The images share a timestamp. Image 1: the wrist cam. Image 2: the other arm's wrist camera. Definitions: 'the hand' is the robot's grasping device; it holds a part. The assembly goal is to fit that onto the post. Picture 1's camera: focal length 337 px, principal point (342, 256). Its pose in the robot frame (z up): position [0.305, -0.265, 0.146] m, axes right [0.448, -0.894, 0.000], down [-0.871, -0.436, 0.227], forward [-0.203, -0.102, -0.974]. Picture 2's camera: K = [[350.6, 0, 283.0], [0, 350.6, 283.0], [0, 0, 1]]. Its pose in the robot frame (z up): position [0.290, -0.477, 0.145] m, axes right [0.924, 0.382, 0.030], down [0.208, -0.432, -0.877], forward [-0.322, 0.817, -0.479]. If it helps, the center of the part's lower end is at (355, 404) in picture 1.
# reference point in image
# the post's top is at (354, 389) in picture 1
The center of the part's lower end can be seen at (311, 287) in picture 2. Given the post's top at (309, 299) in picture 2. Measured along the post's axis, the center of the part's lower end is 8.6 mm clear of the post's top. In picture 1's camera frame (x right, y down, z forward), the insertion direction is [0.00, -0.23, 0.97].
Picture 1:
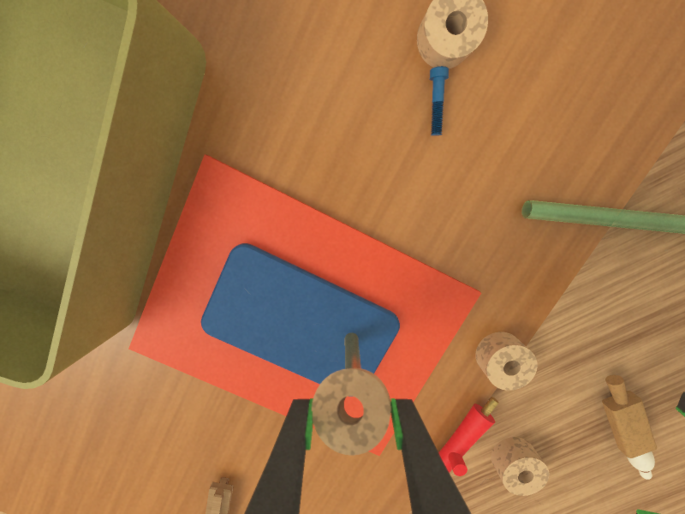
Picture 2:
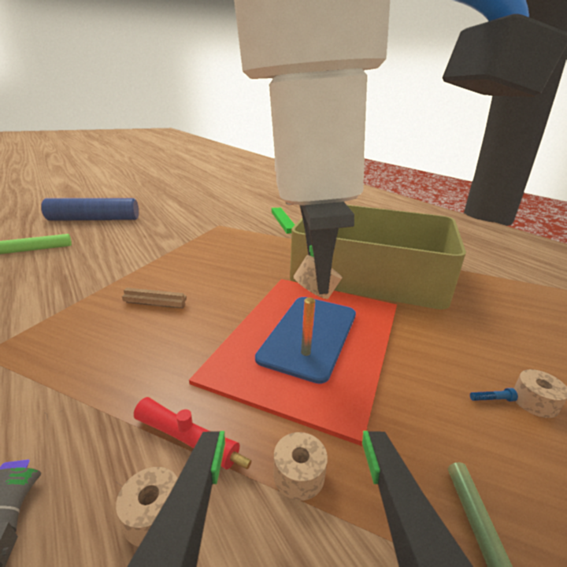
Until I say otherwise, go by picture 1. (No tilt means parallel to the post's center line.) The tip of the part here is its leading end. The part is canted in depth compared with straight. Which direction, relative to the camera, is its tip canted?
Away from the camera

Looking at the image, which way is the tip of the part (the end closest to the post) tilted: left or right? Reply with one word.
right

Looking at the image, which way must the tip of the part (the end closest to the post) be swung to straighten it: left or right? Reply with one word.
left
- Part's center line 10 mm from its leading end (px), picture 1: (352, 408)
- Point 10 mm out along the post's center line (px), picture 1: (355, 407)
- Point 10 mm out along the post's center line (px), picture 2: (311, 285)
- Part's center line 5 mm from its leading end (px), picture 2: (315, 280)
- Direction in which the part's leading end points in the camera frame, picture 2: [-0.51, 0.82, 0.24]
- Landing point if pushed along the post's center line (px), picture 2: (310, 299)
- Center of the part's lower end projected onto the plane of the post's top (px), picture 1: (354, 389)
